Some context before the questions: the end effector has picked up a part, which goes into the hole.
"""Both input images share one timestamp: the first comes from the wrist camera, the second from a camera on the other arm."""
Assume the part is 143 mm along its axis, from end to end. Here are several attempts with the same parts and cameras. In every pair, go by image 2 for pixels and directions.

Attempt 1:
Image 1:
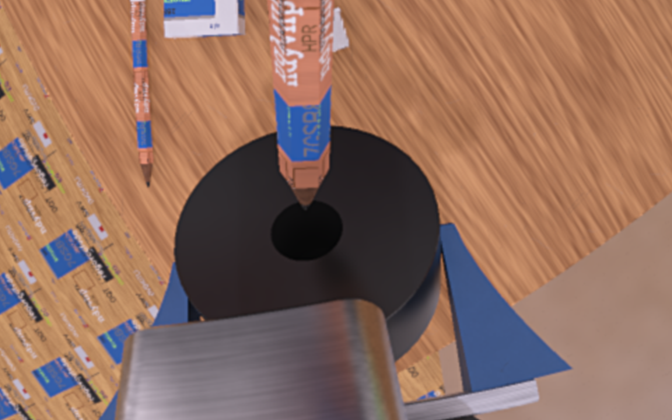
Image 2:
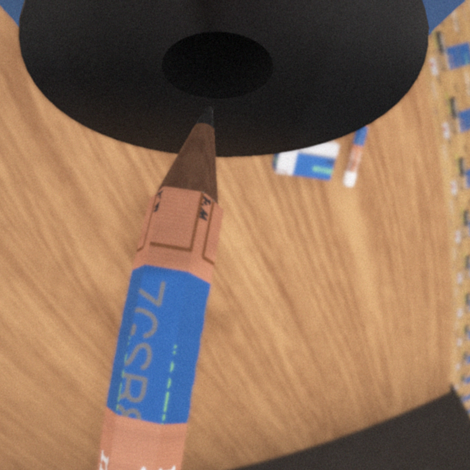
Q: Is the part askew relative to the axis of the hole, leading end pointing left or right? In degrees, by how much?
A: Right, 9 degrees
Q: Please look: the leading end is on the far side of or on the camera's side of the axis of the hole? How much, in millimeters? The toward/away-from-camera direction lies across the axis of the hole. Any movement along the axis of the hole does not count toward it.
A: Far side, 2.0 mm
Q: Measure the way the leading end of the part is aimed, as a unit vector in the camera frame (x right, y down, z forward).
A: [0.15, -0.94, 0.30]

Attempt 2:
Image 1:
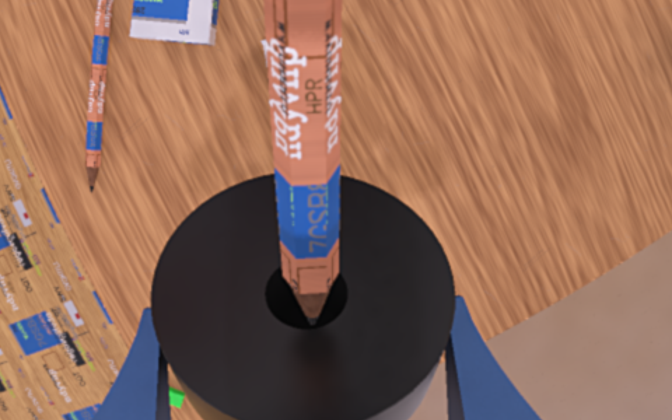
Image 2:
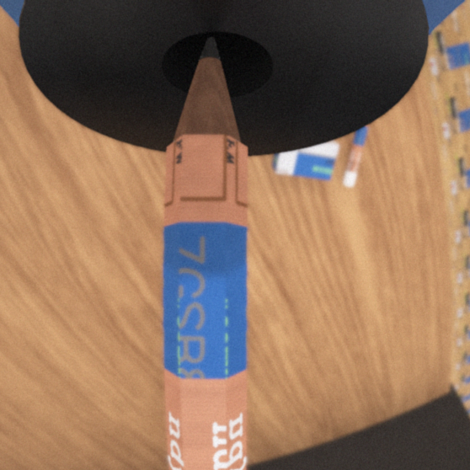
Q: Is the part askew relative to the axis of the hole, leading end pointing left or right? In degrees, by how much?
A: 0 degrees
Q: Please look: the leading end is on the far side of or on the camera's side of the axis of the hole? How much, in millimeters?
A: Camera's side, 7.7 mm
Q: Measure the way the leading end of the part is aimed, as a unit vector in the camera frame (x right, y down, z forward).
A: [0.00, -1.00, 0.05]
